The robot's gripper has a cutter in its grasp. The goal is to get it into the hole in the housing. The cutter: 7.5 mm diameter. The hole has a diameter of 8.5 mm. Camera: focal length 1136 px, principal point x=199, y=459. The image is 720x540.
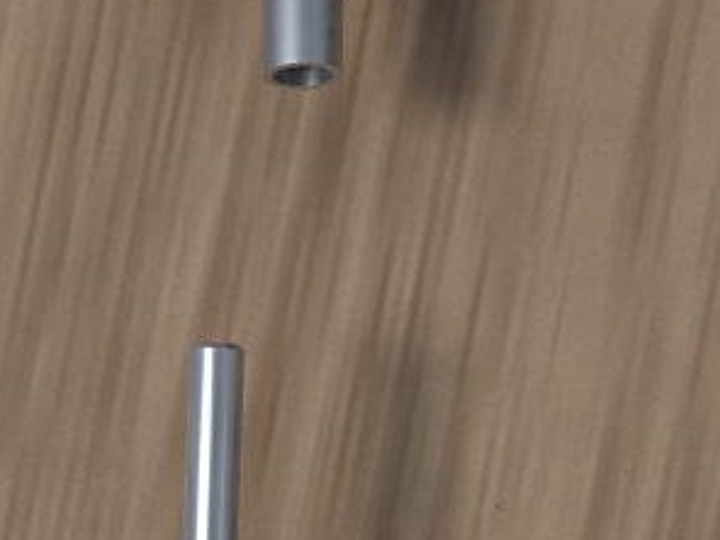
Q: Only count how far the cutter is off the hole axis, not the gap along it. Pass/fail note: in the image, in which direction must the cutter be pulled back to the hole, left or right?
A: Right

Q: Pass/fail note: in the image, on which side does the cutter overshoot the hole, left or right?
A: Left

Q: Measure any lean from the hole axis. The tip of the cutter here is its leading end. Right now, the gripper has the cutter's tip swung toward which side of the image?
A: Right

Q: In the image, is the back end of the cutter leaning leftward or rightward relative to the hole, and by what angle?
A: Leftward, 2°

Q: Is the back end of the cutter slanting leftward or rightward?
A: It slants leftward.

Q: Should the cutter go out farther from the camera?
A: Yes

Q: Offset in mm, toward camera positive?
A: 6.3 mm

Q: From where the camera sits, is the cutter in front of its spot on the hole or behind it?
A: in front
